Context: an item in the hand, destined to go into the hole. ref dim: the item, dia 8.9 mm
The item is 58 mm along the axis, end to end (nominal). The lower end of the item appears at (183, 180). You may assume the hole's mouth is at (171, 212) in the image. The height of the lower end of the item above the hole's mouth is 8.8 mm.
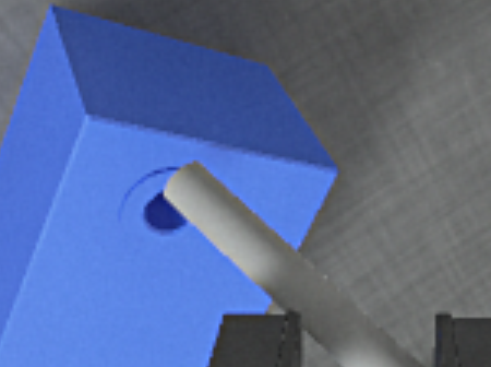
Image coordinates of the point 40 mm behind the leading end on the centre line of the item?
(341, 328)
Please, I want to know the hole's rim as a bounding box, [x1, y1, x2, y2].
[145, 191, 196, 232]
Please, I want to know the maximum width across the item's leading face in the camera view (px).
50 px
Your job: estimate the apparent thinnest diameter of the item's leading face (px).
23 px
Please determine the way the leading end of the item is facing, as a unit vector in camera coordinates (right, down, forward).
[-0.71, -0.60, 0.36]
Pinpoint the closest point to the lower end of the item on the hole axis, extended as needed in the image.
(182, 239)
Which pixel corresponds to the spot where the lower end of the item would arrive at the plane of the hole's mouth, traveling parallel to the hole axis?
(171, 155)
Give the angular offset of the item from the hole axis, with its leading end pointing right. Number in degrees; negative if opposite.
-21
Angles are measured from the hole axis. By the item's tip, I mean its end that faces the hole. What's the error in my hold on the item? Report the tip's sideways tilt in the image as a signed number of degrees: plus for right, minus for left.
-21°
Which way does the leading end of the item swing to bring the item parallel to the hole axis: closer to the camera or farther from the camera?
farther
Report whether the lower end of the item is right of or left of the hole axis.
right
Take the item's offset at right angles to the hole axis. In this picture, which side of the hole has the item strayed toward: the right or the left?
It has strayed toward the right.
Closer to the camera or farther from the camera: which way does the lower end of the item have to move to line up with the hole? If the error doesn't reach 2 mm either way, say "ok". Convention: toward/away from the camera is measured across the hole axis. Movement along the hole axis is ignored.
farther
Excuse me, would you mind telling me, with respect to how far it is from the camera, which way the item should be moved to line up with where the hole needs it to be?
Farther from the camera
